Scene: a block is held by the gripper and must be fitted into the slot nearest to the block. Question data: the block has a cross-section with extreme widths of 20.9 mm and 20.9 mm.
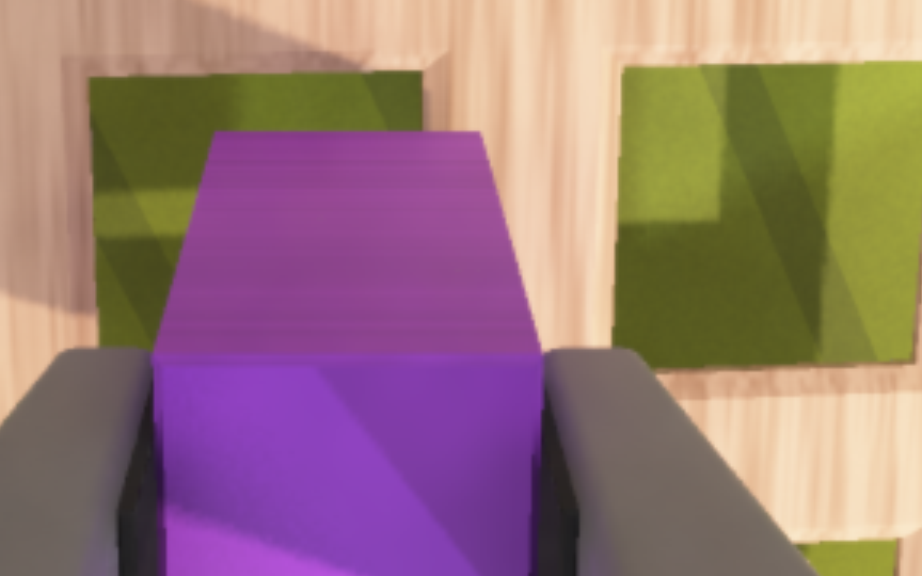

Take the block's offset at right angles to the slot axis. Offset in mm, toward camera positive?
-1.6 mm
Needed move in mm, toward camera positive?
1.6 mm
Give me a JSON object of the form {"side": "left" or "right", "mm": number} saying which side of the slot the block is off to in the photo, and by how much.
{"side": "right", "mm": 6.6}
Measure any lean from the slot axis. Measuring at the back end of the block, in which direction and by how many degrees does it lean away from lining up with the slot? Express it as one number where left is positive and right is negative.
+5.2°
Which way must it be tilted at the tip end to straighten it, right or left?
left
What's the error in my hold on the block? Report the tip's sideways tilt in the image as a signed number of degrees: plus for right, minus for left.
5.2°
